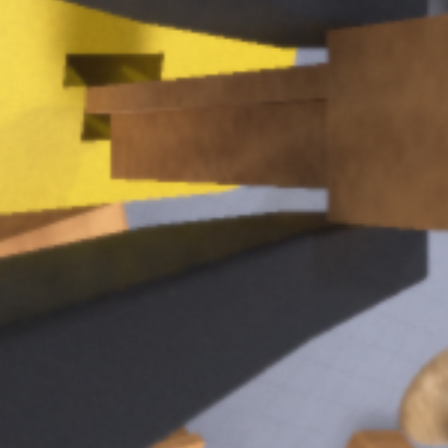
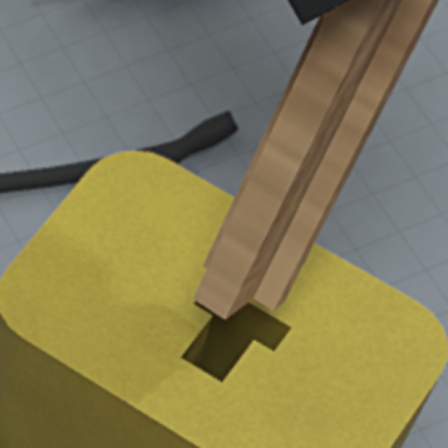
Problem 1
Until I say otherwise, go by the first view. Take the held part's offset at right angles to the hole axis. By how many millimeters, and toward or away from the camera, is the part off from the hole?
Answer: 1 mm toward the camera.
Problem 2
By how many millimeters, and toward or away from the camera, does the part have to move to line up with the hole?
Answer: 1 mm away from the camera.
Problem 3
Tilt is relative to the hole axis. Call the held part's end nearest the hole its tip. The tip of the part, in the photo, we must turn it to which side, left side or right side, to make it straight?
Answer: right
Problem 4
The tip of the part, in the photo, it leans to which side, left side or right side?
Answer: left
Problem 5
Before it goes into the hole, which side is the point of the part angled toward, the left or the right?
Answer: It's angled toward the left.
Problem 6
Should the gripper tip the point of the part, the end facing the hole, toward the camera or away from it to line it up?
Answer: Toward the camera
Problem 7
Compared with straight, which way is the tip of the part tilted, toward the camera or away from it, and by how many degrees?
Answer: Away from the camera, 22°
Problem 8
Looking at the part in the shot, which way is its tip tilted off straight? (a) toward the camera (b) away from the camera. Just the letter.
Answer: b
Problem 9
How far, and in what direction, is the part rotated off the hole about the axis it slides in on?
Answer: 4 degrees clockwise
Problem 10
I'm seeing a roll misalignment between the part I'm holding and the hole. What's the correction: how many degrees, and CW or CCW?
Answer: 4° CCW
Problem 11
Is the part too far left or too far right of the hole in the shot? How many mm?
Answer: Left, 1 mm
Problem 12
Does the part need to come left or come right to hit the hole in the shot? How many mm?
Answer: Right, 1 mm
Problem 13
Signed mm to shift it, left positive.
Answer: -1 mm
